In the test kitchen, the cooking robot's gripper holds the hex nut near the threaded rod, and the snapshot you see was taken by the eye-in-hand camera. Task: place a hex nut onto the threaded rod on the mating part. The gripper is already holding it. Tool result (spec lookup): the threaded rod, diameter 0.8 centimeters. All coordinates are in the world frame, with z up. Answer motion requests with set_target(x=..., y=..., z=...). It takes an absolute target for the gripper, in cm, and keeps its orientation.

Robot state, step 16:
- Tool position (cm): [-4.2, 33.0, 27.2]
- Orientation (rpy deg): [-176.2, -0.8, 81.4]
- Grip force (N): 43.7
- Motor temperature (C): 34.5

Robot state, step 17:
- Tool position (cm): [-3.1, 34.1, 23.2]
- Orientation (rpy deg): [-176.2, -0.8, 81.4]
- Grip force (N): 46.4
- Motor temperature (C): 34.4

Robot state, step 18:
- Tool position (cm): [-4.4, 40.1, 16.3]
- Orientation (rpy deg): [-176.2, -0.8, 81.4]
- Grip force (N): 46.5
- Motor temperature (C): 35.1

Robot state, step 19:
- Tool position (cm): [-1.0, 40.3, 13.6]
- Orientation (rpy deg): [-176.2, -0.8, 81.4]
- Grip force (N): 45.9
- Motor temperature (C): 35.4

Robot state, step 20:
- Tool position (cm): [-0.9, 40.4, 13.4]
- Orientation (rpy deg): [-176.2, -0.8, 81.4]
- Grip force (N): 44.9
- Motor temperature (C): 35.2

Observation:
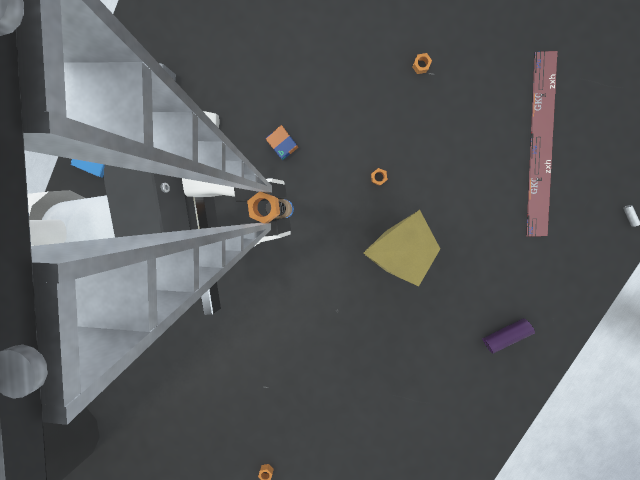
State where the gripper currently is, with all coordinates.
[-0.9, 40.4, 13.4]
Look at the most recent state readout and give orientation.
[-176.2, -0.8, 81.4]
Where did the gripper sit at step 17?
[-3.1, 34.1, 23.2]
